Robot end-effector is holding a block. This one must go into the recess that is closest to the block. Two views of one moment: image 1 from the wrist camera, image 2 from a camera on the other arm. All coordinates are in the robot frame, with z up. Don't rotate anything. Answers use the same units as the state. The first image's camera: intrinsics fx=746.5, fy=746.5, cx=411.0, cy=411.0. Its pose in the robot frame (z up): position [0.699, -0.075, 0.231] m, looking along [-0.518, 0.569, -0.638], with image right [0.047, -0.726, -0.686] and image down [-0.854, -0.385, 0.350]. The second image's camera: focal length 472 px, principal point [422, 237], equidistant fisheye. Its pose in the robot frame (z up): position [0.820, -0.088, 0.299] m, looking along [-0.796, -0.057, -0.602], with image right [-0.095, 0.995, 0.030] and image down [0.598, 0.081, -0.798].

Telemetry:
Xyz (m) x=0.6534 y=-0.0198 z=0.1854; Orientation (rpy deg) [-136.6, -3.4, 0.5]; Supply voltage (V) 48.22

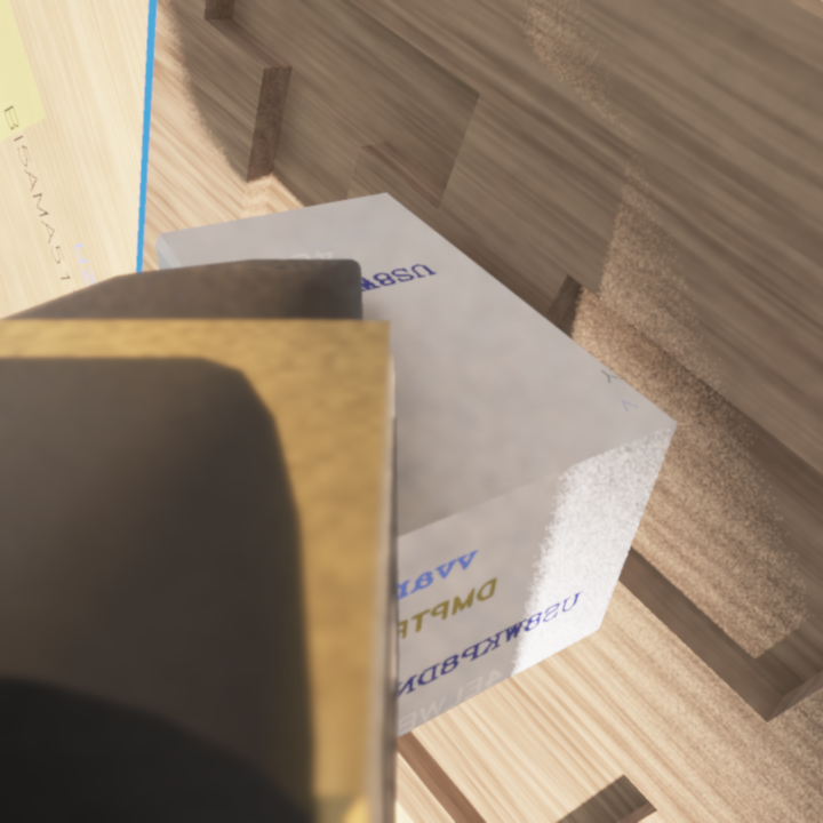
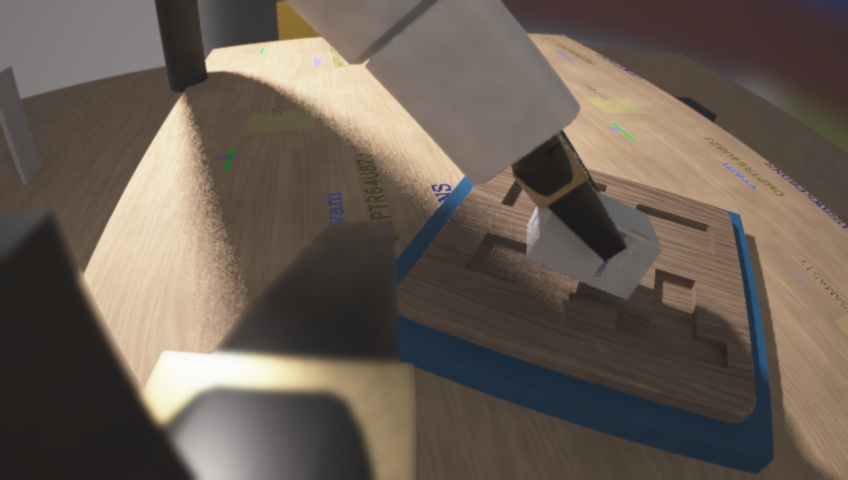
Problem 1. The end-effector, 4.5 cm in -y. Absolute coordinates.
x=0.6534 y=-0.0648 z=0.1854
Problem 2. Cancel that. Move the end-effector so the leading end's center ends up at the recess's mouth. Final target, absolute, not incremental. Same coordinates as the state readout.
x=0.6402 y=-0.0390 z=0.1711
